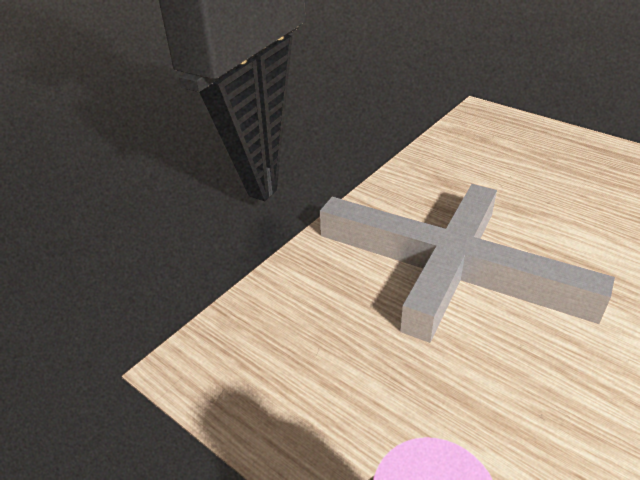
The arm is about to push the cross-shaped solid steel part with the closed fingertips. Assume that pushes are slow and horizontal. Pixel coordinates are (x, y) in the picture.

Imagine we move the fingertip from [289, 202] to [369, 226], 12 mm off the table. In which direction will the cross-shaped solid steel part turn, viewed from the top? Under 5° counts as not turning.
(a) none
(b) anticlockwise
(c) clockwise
a
